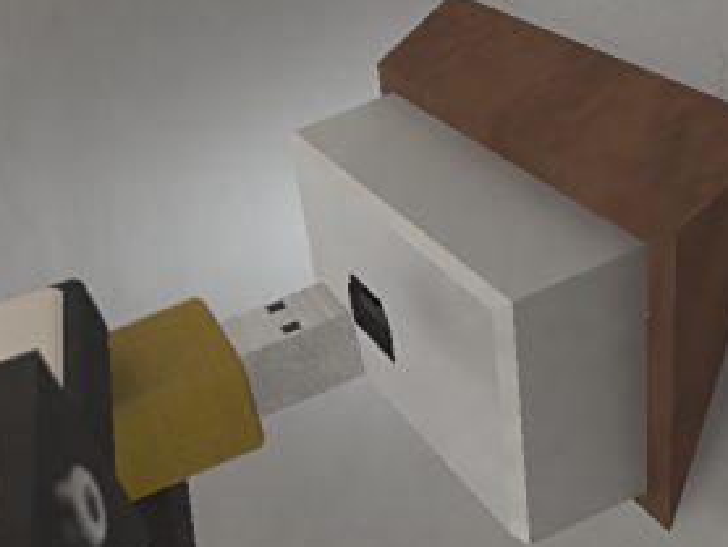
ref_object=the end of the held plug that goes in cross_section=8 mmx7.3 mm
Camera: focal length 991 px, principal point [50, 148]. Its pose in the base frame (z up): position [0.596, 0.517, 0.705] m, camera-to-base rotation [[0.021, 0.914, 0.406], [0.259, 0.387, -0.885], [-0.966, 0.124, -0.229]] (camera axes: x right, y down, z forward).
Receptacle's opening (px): [369, 314]
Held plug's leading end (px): [342, 323]
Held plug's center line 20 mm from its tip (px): [159, 398]
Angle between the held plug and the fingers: 76 degrees
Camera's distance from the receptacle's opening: 11.6 cm
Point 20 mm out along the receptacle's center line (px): [203, 383]
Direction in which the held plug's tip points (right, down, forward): [0.93, -0.36, 0.05]

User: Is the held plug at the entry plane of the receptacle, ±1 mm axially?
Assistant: No
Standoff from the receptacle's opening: 6.0 mm
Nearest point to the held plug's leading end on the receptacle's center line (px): [320, 335]
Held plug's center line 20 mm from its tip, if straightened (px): [160, 399]
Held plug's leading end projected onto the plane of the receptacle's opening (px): [395, 301]

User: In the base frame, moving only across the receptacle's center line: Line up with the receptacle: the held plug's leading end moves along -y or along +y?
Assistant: -y

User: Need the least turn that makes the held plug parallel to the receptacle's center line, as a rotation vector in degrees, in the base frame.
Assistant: [-3, -2, 1]

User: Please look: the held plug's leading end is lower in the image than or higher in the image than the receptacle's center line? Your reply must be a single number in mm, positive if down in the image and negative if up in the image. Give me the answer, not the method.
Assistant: -0.3

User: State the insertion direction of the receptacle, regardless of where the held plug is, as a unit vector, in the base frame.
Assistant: [-0.25, 0.00, -0.97]

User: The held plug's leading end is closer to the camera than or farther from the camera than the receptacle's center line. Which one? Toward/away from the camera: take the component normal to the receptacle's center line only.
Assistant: Closer

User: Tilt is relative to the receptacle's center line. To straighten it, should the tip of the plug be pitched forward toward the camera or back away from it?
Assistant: The tip should be pitched back away from the camera.

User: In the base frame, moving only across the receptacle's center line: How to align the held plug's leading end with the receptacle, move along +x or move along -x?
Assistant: +x

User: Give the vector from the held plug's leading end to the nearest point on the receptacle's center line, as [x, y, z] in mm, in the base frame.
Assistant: [5.7, -6.1, -1.5]
